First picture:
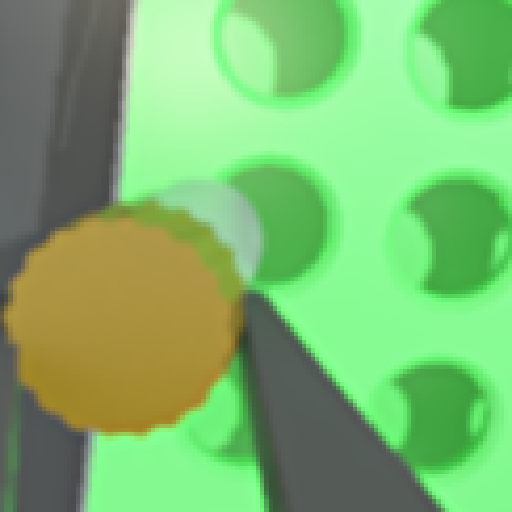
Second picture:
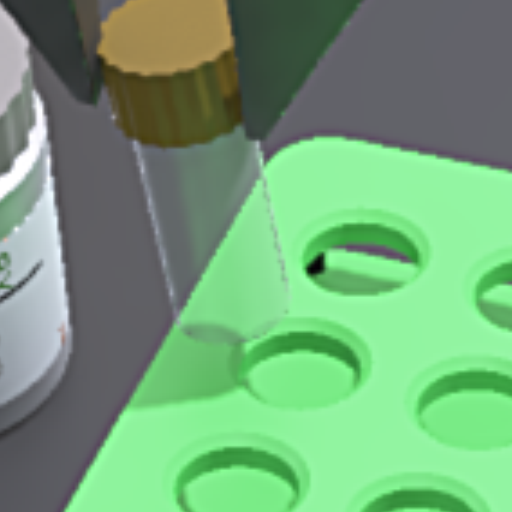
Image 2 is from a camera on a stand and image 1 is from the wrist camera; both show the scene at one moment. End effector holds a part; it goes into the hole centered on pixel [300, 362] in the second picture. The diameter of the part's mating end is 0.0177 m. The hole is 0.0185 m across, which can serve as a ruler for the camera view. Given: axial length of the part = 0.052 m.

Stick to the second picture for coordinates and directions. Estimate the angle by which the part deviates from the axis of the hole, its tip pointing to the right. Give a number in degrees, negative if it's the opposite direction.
9
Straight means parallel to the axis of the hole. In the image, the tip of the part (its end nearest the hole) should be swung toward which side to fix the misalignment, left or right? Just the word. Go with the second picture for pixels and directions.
left
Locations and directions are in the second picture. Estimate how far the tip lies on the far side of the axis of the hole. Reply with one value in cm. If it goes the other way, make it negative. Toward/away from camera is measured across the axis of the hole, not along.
0.23
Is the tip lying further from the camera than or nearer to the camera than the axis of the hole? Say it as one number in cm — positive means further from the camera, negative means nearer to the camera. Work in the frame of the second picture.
0.23
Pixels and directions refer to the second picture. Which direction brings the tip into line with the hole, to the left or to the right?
Right
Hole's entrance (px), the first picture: (267, 228)
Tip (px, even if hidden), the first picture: (198, 240)
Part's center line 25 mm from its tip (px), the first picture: (166, 275)
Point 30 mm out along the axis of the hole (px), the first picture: (284, 265)
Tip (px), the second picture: (234, 311)
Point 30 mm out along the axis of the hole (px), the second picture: (297, 207)
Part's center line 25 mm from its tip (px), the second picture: (204, 179)
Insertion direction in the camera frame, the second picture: [0.03, 0.75, 0.66]
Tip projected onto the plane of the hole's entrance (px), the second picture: (235, 354)
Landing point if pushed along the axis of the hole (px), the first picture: (198, 231)
